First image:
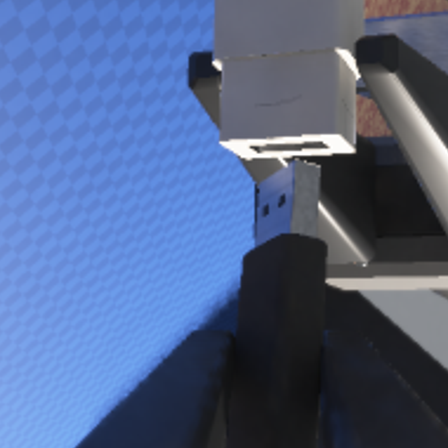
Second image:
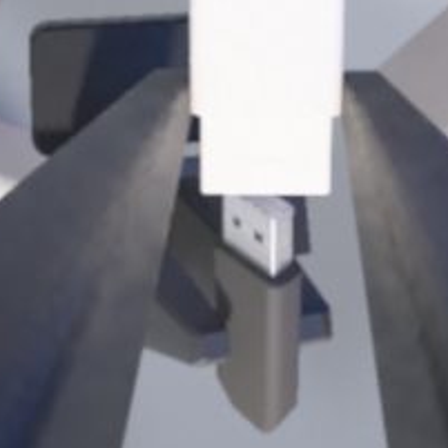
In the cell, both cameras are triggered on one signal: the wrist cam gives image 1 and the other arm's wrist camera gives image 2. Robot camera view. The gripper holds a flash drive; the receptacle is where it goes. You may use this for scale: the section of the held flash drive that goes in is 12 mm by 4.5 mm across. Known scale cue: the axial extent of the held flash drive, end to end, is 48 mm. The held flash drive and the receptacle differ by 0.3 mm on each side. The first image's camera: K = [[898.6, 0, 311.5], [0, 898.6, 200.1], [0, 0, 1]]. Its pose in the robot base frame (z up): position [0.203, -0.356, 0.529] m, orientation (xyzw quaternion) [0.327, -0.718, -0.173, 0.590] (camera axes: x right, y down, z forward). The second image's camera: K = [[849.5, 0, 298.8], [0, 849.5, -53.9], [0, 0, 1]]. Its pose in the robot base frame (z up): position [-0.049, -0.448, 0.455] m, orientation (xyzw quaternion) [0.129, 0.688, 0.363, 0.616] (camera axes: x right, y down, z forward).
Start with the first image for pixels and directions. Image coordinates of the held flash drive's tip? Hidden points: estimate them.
[289, 174]
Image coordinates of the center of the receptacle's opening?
[288, 147]
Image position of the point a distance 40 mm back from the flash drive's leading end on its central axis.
[270, 441]
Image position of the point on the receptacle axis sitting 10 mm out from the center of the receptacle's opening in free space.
[287, 208]
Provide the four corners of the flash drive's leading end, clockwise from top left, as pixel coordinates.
[258, 182], [295, 158], [321, 165], [284, 188]
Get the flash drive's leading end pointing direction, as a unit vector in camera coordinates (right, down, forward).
[0.06, -0.93, 0.35]
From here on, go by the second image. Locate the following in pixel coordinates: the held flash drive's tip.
[257, 194]
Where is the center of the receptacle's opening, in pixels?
[266, 175]
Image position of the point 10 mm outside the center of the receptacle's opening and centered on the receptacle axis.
[266, 233]
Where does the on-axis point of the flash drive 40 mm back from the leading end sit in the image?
[256, 377]
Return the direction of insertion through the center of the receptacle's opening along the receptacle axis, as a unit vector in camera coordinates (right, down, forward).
[0.01, -0.98, -0.19]
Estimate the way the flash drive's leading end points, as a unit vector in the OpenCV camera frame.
[0.02, -0.93, -0.36]
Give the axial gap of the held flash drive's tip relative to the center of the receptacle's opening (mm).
5 mm
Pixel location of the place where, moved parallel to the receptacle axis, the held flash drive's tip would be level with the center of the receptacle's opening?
[257, 164]
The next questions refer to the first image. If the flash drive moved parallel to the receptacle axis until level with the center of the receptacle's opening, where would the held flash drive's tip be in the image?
[289, 140]
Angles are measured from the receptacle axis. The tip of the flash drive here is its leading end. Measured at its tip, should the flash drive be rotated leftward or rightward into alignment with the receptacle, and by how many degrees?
Leftward, 2.8°
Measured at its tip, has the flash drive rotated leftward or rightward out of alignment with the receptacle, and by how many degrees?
Rightward, 2.8°
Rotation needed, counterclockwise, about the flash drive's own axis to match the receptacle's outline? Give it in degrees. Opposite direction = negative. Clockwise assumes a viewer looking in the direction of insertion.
-44.3
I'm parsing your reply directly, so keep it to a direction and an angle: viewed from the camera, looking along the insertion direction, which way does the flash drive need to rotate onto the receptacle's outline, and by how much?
clockwise 44.3°
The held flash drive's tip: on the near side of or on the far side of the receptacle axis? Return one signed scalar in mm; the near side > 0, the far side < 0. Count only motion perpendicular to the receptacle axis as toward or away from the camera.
4
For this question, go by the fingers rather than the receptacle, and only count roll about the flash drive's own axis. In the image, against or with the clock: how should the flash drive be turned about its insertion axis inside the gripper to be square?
against the clock
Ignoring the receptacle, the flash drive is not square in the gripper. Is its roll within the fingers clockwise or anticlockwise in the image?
Clockwise
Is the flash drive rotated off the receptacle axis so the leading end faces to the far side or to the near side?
Far side
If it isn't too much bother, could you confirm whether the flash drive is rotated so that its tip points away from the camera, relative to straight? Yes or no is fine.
Yes
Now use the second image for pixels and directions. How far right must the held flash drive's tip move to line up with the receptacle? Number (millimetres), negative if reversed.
1
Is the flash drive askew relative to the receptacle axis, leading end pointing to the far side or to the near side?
Near side
